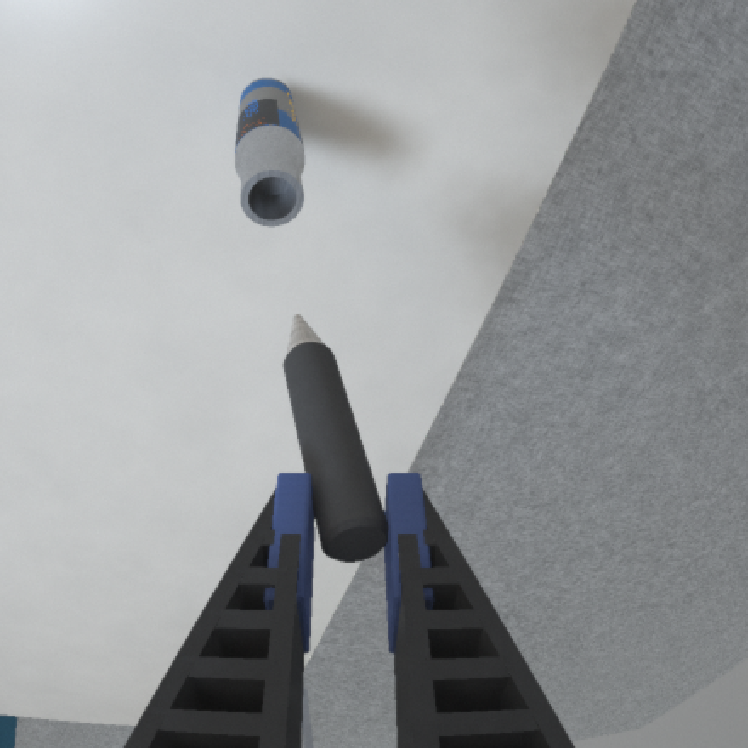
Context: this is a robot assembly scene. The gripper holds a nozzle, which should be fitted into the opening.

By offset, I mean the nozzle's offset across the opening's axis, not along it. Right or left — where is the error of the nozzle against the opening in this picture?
Right

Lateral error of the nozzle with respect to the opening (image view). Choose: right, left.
Right

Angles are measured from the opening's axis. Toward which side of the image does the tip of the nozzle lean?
Left

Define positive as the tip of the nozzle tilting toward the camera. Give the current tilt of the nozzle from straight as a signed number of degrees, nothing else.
-2

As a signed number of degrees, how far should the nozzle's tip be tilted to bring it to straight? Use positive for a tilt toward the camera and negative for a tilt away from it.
+2°

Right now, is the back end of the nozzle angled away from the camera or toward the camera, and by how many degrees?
Toward the camera, 2 degrees

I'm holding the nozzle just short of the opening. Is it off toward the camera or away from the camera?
It's off away from the camera.
